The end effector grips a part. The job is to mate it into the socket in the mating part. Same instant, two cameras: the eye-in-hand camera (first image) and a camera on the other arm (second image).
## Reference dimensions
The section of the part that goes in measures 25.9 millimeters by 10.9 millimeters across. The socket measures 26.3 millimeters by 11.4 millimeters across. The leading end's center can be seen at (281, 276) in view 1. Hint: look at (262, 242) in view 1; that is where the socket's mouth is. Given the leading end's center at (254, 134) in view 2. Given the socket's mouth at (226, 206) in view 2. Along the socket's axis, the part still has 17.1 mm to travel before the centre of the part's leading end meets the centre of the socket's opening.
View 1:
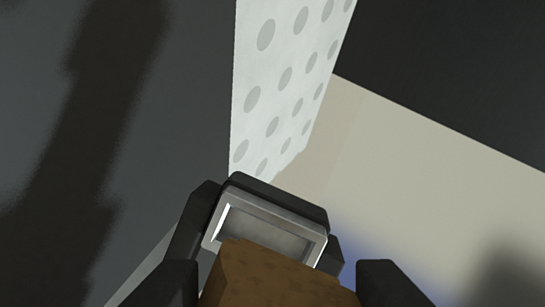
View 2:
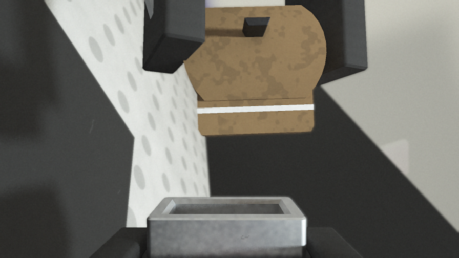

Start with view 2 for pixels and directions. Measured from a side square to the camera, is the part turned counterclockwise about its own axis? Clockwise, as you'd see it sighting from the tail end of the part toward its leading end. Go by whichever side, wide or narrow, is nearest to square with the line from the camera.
Yes
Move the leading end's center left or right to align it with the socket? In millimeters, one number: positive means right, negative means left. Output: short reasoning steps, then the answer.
Leading end at (254, 134), socket at (226, 206)
Gap along the axis ≈ 17.1 mm
Pushed straight in, it lands at (253, 204)
Its miss has a component of 27.2 px right
Scale that way ≈ 4.19 px/mm
Offset = 27.2 / 4.19 = 6.5 mm
Answer: -6.5
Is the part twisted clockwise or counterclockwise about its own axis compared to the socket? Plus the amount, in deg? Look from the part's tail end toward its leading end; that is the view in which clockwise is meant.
1° counterclockwise
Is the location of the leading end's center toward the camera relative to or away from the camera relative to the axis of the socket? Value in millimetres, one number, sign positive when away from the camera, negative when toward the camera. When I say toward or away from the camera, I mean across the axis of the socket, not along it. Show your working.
View 2: leading end at (254, 134), socket at (226, 206)
View 1: leading end at (281, 276), socket at (262, 242)
Let g be the gap along the axis, d the offset away from view 2's camera, and s the offset to the right in view 2
s ≈ 6.5 mm
In view 2 it looks 16.7 mm out along the axis: 0.97 g + 0.26 d - 0.01 s = 16.7
In view 1 it looks 6.8 mm out along the axis: 0.39 g - 0.9 d + 0.19 s = 6.8
Solving: g = 17.0 mm, d = 1.2 mm
Answer: 1.2
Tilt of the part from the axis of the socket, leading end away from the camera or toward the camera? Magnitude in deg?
4° toward
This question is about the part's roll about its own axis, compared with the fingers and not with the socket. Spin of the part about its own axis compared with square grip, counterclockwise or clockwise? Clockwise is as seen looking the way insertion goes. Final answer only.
Clockwise
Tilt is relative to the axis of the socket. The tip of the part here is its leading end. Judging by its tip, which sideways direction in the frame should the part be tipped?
Left
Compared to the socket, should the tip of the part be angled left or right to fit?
Left.
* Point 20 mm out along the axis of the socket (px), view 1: (254, 274)
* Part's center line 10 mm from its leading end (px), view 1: (279, 294)
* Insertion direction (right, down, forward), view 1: [0.07, -0.15, 0.99]
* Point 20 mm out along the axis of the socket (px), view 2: (226, 121)
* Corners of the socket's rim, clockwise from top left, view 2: (175, 200), (278, 200), (286, 212), (166, 212)
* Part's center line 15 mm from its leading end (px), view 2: (251, 72)
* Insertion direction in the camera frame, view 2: [0.00, 1.00, 0.03]
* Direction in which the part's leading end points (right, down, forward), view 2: [0.04, 1.00, -0.05]
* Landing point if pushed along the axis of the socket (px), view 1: (284, 248)
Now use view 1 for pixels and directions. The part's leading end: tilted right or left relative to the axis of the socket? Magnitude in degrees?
1° right
